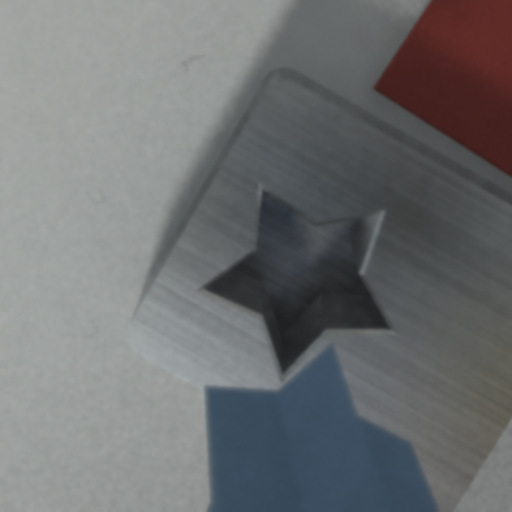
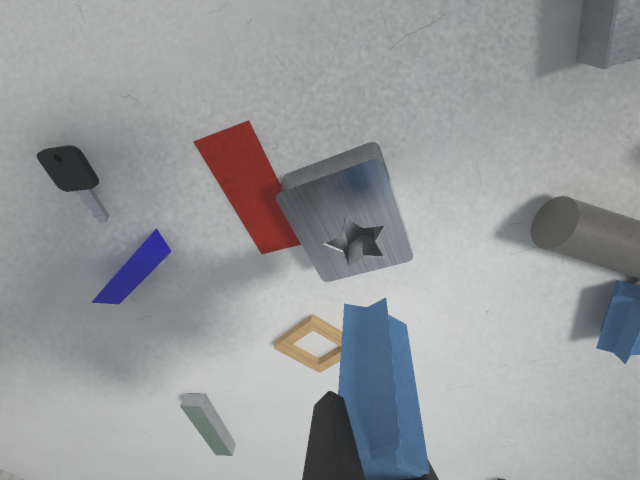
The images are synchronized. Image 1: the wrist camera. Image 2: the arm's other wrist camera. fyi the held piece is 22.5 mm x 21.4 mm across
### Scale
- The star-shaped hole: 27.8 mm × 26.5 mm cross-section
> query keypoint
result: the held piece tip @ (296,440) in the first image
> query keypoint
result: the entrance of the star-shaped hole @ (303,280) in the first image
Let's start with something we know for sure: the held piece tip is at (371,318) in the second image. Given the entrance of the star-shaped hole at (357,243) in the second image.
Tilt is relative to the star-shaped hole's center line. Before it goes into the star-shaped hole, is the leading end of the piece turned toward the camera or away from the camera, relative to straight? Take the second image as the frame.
away
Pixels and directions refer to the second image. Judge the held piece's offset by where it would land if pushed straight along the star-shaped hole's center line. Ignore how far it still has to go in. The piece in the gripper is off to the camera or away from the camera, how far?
To the camera, 1.2 mm.
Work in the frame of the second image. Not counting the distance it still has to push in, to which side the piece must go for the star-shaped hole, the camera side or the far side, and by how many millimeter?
To the far side, 1.2 mm.
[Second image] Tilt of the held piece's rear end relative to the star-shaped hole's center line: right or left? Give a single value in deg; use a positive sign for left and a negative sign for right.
1
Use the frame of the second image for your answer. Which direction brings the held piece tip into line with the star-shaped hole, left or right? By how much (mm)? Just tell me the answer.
Left, 4.1 mm
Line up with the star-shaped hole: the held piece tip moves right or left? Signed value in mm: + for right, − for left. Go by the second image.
-4.1
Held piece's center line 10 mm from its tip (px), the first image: (307,491)
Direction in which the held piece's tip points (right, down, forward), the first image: [-0.03, -0.14, 0.99]
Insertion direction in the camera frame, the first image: [0.05, -0.09, 0.99]
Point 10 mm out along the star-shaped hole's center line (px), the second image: (357,257)
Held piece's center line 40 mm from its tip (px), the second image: (375,442)
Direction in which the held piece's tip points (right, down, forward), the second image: [0.11, -0.53, 0.84]
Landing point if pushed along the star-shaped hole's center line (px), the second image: (366,240)
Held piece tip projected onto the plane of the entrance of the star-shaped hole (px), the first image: (288,305)
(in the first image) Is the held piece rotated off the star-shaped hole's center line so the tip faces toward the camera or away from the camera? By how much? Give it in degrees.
Toward, 3°
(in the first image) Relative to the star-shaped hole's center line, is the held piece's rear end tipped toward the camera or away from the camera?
Away
